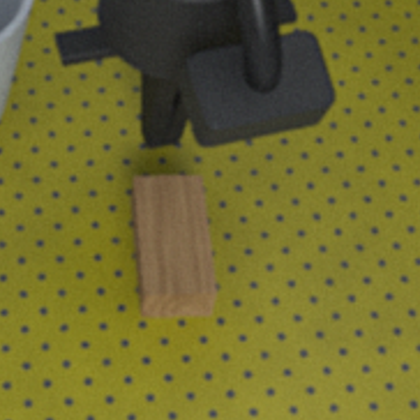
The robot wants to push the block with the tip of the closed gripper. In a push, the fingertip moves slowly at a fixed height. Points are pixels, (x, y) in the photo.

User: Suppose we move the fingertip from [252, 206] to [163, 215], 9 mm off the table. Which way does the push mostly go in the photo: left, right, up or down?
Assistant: left

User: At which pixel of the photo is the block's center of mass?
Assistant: [172, 245]

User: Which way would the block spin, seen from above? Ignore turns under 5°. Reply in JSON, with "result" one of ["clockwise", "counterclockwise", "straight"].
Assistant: {"result": "counterclockwise"}
